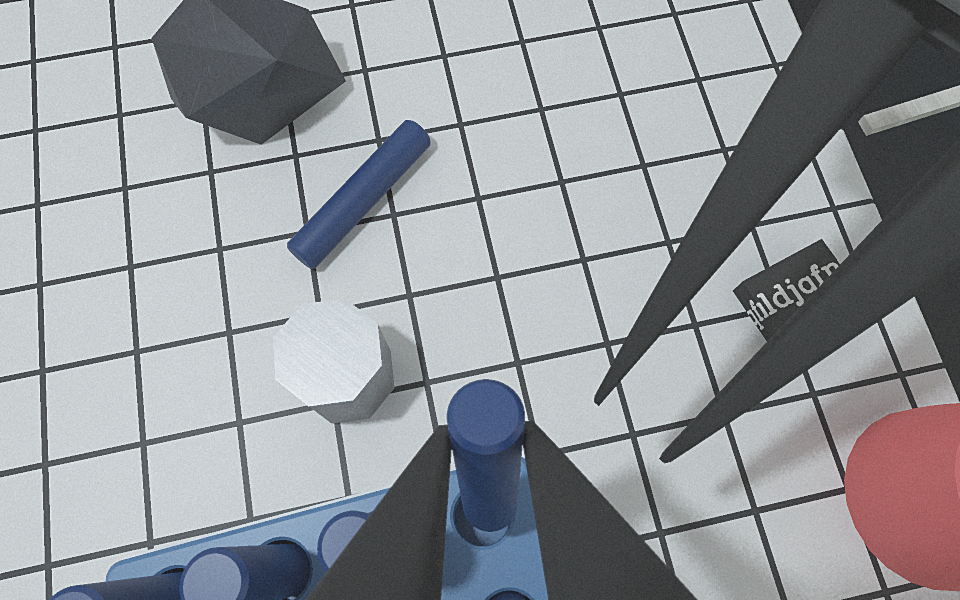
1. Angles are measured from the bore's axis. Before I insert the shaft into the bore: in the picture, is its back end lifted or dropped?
Lifted

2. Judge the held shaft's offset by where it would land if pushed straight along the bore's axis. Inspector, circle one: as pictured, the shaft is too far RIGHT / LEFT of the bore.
Right

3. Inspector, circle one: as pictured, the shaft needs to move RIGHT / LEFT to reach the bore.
Left

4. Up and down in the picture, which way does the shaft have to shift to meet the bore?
Down
